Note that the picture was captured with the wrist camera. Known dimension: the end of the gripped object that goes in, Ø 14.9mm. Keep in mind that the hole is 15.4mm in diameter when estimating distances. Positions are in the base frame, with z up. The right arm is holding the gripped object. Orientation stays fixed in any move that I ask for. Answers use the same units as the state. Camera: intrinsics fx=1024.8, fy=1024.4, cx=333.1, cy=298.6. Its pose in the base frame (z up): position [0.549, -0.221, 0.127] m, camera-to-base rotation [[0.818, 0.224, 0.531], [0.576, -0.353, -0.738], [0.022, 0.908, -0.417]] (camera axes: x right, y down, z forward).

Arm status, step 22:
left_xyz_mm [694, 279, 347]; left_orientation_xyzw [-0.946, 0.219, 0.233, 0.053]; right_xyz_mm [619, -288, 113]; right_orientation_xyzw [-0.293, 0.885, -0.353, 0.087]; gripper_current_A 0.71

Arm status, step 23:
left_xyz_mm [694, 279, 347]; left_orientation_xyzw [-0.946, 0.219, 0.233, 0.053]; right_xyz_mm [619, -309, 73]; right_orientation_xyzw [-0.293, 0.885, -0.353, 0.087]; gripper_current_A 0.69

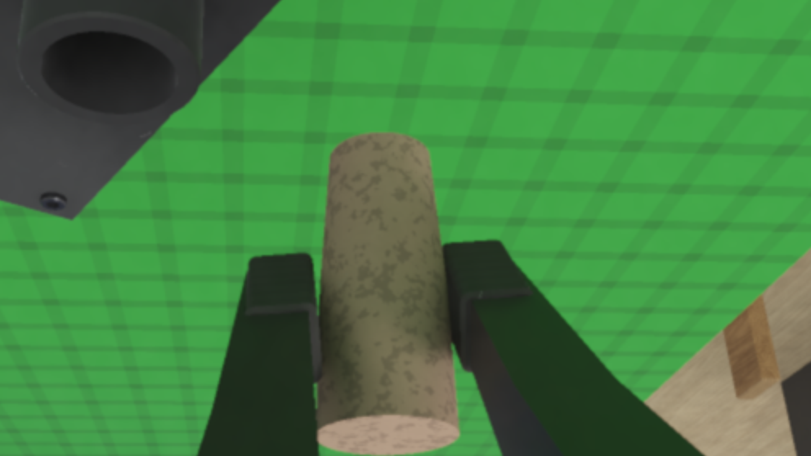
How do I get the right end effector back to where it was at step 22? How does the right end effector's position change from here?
[0, 21, 40]
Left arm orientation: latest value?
[-0.946, 0.219, 0.233, 0.053]
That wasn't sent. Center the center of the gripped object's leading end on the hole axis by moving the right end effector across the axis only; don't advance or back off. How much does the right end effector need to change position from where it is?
[-32, -8, 0]
